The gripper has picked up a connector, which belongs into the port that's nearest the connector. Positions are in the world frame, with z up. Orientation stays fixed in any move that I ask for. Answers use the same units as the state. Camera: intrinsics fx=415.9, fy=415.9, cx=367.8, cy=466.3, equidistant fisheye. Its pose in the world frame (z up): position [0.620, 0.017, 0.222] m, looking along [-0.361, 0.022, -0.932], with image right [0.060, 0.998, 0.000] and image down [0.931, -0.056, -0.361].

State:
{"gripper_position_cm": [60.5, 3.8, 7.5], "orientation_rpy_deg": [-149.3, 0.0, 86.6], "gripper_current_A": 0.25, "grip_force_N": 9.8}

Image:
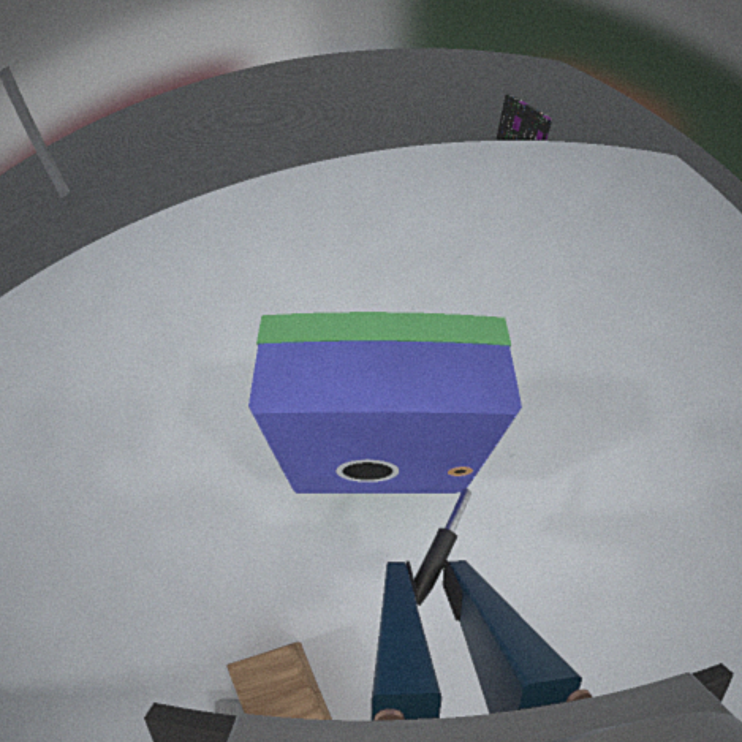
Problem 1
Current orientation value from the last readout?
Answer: [-149.3, 0.0, 86.6]
